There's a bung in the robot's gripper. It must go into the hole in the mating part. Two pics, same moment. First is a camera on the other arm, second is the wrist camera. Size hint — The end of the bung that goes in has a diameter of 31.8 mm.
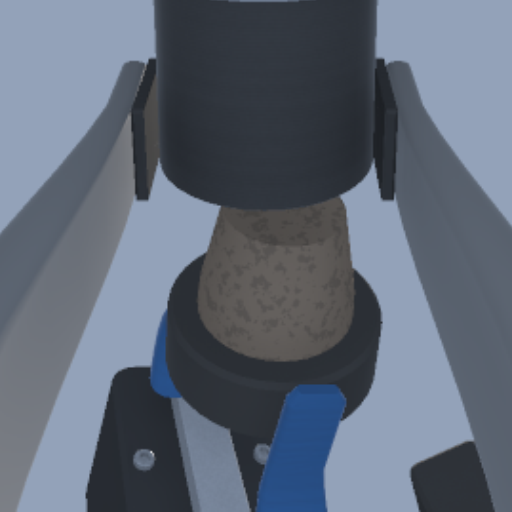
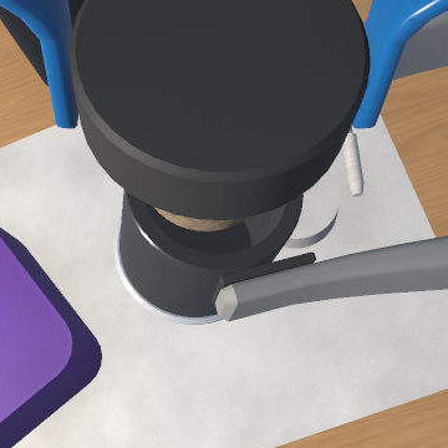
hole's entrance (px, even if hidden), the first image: [266, 155]
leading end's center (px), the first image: [284, 206]
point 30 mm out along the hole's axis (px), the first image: [267, 293]
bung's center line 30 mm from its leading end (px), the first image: [273, 328]
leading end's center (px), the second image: [205, 174]
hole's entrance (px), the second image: [215, 185]
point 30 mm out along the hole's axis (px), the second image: [243, 109]
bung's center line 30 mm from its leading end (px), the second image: [216, 74]
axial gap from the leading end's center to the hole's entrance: 14 mm
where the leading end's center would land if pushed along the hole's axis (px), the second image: [195, 204]
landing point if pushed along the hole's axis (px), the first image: [284, 141]
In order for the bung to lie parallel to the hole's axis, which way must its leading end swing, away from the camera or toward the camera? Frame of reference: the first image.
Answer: away
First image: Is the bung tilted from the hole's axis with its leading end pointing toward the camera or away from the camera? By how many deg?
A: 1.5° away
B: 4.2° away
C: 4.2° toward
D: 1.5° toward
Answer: C
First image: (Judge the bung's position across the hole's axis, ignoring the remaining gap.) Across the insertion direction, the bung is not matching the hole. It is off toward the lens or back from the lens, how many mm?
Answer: Back from the lens, 6 mm.
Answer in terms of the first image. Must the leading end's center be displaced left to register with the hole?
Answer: yes
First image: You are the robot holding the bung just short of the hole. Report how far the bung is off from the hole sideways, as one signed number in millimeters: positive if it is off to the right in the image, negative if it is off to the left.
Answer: +3 mm
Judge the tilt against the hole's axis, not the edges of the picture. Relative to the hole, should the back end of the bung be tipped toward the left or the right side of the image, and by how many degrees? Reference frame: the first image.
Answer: Toward the right side, 4.4 degrees
